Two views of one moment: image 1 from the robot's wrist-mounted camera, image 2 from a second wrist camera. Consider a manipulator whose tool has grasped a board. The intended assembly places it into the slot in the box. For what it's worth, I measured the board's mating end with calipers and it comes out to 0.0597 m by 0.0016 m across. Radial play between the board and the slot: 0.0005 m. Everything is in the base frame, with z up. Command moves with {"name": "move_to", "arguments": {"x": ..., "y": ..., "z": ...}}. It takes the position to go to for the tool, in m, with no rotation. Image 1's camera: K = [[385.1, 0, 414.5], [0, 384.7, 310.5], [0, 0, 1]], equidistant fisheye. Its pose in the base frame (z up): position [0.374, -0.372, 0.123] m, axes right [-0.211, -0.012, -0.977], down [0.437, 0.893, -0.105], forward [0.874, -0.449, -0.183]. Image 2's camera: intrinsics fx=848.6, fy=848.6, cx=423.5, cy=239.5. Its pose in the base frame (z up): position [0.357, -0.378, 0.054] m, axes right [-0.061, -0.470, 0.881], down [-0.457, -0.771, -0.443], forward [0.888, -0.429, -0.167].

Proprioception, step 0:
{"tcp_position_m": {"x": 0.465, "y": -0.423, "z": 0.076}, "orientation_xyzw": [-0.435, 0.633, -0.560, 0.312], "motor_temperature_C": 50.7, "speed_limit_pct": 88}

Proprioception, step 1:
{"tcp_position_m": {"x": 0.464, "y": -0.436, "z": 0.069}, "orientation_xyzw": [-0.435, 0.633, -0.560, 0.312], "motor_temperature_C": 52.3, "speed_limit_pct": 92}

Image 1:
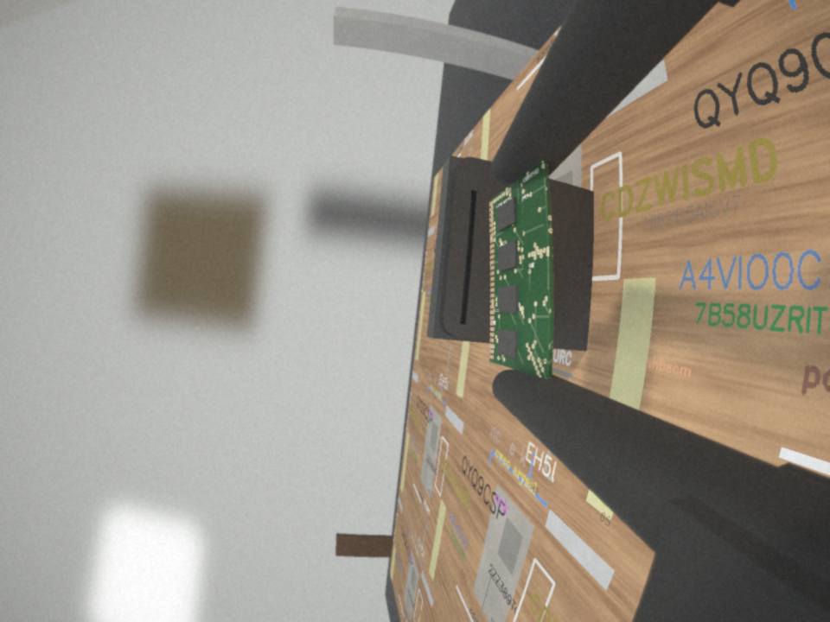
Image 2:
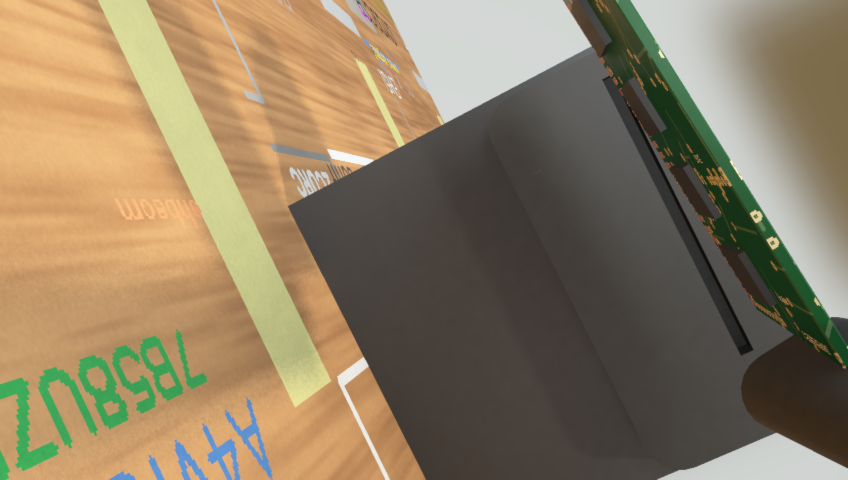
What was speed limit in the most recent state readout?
92%

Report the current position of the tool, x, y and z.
{"x": 0.464, "y": -0.436, "z": 0.069}

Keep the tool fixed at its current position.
{"name": "move_to", "arguments": {"x": 0.464, "y": -0.436, "z": 0.069}}
